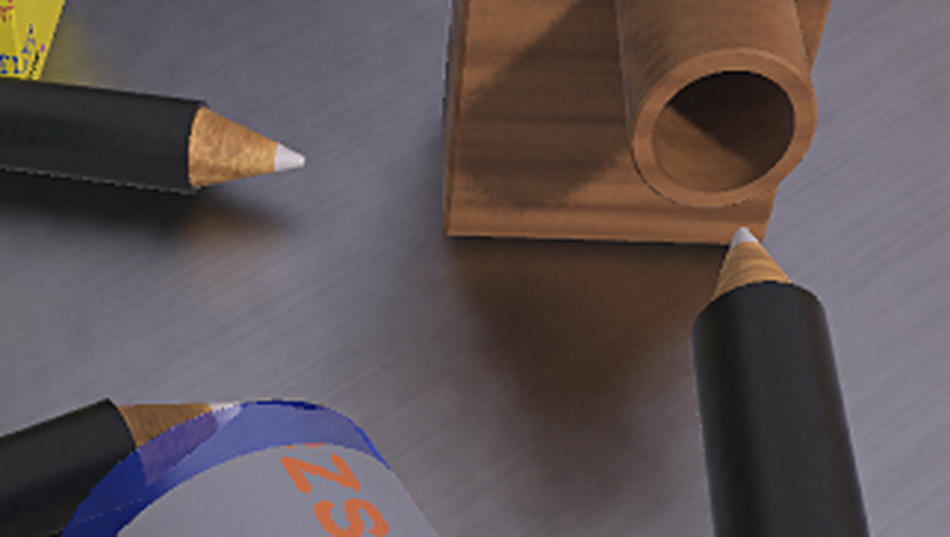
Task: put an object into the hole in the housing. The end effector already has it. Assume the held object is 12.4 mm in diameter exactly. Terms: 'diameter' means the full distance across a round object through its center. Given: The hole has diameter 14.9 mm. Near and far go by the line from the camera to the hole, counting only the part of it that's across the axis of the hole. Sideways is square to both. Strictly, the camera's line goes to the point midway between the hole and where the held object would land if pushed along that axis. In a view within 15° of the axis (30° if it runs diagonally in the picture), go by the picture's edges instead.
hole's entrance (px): (722, 133)
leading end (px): (741, 232)
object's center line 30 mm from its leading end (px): (776, 447)
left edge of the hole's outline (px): (652, 152)
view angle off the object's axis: 38.6°
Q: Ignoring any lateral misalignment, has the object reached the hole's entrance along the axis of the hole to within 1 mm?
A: no
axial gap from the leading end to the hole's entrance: 0.0181 m
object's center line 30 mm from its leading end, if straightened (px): (776, 447)
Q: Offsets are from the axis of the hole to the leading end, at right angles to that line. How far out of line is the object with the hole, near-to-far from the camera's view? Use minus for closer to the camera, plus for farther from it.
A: -1.0 mm
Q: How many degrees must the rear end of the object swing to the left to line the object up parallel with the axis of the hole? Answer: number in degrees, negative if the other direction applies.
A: 0.0
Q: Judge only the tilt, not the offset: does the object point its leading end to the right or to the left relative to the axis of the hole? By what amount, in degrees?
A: 0.0°
